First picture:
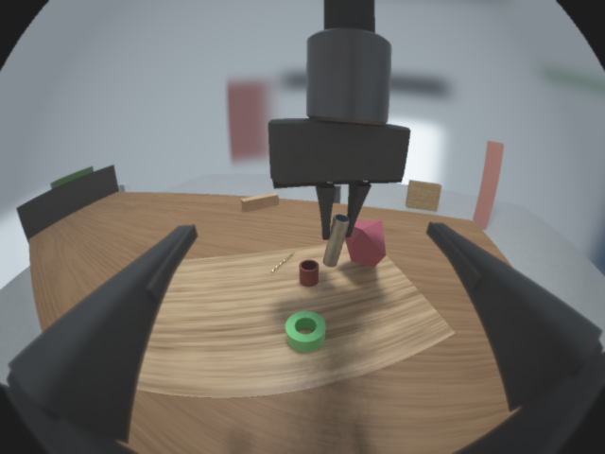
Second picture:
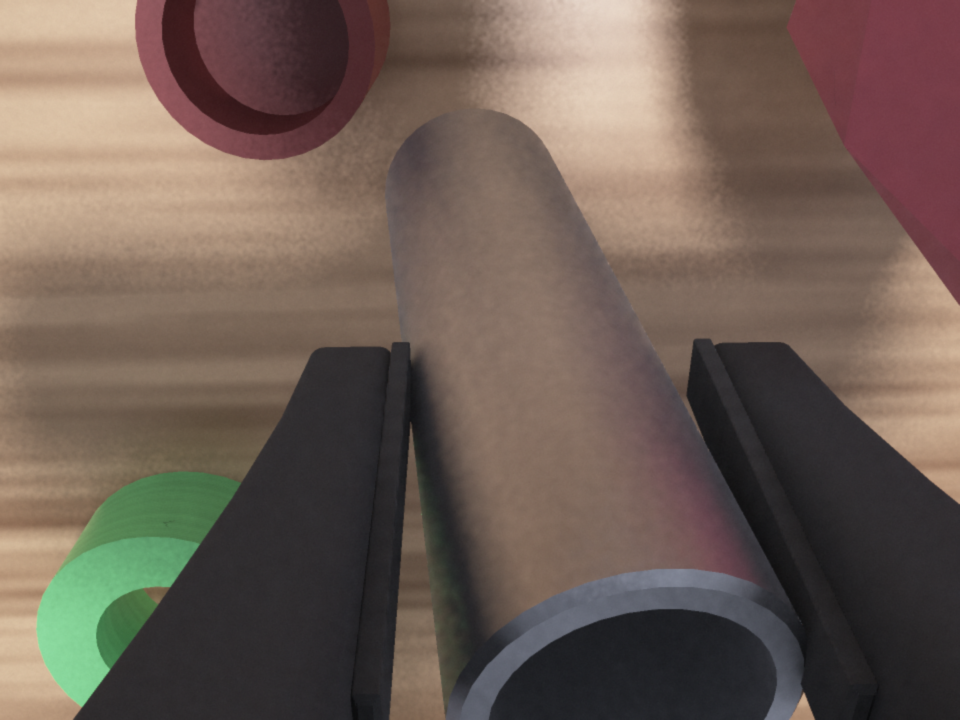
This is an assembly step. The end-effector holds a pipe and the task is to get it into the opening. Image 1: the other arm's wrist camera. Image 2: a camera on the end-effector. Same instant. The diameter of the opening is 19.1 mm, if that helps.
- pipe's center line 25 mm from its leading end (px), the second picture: x=511, y=320
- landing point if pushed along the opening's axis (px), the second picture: x=470, y=170
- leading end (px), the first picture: x=329, y=262

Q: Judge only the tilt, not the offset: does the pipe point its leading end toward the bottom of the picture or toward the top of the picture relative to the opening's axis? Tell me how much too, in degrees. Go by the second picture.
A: 9° up

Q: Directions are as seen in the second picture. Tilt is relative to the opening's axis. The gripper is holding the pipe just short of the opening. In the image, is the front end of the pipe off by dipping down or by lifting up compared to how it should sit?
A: up
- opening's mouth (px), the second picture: x=255, y=41
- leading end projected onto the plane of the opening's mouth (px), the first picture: x=329, y=269
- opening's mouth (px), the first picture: x=308, y=265
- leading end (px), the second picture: x=471, y=193
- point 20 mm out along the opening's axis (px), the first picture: x=308, y=251
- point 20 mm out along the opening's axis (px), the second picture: x=209, y=64
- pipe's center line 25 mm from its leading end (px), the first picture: x=334, y=245
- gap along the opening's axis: 10.3 mm

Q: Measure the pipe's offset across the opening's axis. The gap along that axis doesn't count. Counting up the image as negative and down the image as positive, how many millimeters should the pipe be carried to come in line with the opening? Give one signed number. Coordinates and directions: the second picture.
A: -13.5 mm

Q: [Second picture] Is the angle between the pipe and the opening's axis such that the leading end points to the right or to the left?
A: left

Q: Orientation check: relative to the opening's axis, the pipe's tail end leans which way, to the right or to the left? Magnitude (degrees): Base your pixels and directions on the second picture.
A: 6° right
